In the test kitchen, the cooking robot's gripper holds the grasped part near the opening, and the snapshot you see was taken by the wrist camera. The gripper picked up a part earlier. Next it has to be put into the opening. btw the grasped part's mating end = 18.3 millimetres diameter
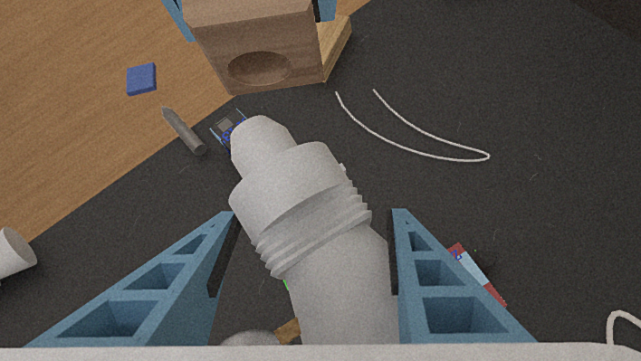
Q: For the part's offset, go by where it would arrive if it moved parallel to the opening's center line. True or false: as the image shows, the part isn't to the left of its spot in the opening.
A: False
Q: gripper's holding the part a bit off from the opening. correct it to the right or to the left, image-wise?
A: to the right
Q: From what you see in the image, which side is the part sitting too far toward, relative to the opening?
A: The left
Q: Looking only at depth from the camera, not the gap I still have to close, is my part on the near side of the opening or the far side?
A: It's on the near side.
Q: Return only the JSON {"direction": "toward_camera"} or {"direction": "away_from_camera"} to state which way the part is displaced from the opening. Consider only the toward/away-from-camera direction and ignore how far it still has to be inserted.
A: {"direction": "toward_camera"}
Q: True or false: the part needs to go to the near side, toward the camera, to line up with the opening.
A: False
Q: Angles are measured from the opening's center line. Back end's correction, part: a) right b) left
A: b
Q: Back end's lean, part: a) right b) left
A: a
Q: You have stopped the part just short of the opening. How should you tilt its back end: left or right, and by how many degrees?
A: Left, 24°
